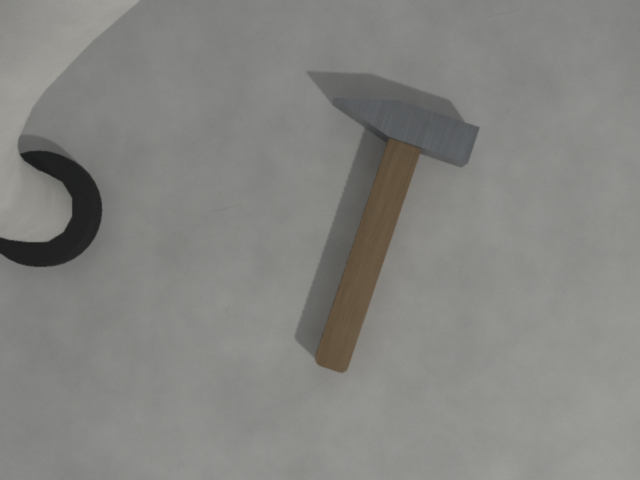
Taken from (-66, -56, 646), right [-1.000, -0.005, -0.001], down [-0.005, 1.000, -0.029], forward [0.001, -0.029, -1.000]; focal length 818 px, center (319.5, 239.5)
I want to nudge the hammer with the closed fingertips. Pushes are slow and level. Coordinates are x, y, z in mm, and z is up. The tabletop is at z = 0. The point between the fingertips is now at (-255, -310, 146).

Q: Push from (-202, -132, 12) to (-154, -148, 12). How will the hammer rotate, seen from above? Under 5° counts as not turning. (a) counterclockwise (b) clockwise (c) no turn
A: c
